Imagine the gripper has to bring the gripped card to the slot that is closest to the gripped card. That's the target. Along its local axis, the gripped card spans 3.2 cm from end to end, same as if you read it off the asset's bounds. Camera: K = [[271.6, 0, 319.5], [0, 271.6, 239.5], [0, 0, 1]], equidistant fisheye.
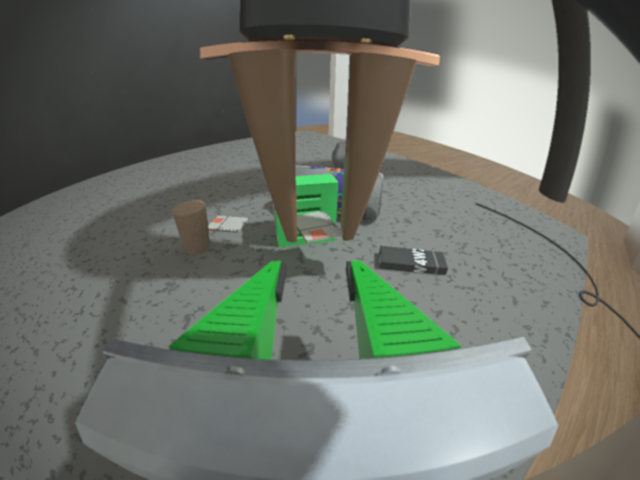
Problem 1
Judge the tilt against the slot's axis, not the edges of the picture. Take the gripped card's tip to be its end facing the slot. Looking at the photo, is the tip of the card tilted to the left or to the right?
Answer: To the left.
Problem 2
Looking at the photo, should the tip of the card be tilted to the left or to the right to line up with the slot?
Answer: To the right.
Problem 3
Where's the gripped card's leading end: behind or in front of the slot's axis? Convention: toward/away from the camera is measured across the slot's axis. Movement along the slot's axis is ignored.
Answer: In front
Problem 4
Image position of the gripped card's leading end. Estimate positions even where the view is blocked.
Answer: (307, 214)
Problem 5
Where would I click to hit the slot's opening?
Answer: (303, 210)
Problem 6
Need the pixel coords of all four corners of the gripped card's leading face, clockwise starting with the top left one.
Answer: (290, 216), (323, 210), (323, 213), (290, 219)
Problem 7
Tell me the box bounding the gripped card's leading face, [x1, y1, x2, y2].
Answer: [290, 210, 323, 219]
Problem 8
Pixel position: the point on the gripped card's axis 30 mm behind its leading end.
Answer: (324, 236)
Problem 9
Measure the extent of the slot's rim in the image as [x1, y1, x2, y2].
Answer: [286, 207, 320, 214]
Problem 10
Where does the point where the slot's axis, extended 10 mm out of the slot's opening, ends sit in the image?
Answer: (306, 217)
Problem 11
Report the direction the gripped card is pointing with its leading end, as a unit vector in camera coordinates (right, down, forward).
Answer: [-0.38, -0.50, 0.78]
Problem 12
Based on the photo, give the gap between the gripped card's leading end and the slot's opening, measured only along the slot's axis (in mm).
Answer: 10.4 mm
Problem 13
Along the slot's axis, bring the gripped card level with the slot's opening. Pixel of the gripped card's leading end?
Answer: (304, 208)
